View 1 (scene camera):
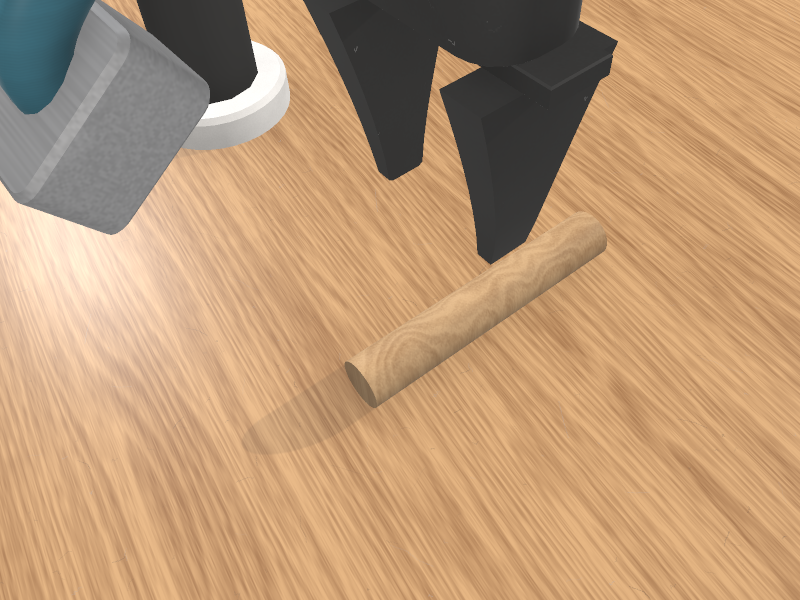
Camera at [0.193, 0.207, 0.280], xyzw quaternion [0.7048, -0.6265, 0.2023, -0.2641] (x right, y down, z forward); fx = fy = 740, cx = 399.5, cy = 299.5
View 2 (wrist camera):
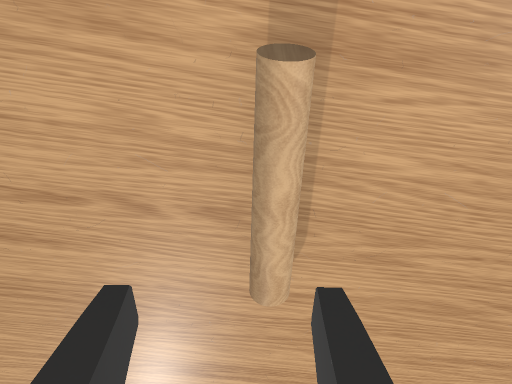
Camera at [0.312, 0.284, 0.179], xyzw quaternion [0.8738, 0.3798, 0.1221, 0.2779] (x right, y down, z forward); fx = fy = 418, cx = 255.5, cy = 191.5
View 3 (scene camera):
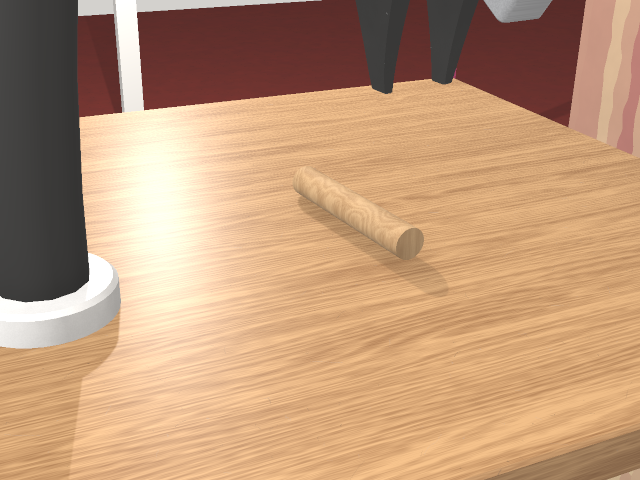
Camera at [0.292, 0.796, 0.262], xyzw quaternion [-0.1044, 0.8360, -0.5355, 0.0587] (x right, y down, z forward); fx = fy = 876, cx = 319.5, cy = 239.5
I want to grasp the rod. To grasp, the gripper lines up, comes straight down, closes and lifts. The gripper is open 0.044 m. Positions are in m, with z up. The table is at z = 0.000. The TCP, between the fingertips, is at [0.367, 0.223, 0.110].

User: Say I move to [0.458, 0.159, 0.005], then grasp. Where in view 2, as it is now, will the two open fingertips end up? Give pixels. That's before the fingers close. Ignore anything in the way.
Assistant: [232, 285] and [304, 286]

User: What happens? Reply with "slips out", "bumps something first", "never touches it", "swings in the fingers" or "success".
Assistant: success
